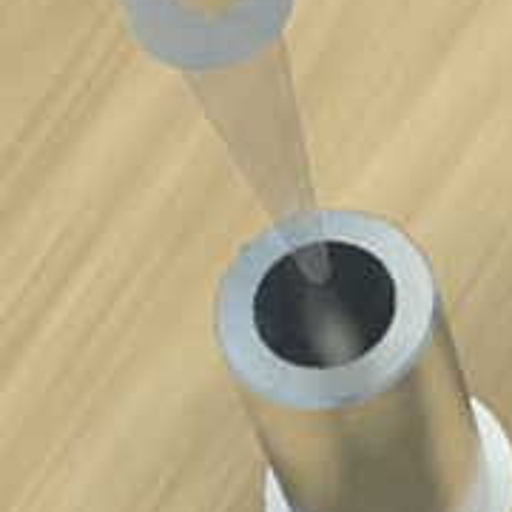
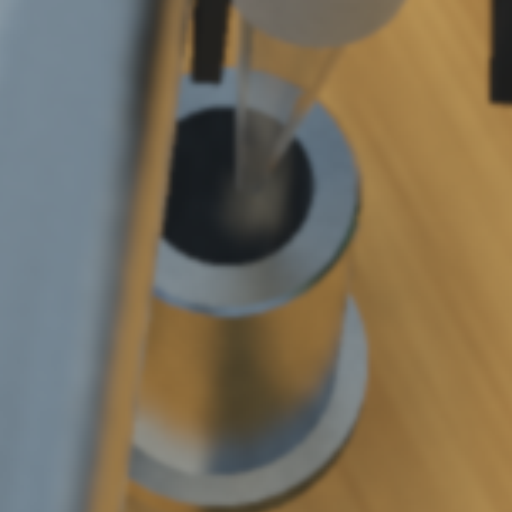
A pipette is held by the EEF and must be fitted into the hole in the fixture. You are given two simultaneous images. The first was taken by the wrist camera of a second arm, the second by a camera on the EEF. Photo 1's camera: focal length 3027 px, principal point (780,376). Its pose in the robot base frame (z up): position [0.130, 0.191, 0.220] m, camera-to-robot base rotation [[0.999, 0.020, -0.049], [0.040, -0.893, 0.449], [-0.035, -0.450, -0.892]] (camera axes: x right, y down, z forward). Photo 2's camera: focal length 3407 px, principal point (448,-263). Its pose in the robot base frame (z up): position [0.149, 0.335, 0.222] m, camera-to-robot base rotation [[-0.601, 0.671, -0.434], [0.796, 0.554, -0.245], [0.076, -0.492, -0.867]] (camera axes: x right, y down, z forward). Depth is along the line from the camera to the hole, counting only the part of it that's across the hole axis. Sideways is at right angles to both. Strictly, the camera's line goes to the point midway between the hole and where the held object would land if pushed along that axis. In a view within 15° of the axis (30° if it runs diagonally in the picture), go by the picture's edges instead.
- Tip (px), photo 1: (318,274)
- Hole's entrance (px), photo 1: (324,304)
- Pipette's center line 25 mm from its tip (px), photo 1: (233,59)
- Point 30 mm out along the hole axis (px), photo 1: (241,73)
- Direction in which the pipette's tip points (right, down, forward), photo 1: [0.08, 0.51, 0.86]
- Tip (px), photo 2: (249,182)
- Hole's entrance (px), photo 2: (228,185)
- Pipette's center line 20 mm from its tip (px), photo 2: (289,42)
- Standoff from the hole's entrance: 2 mm
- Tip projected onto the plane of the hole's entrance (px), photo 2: (248,195)
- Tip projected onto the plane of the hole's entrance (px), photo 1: (323,287)
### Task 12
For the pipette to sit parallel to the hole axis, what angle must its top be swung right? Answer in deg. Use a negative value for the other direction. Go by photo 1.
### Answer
+1
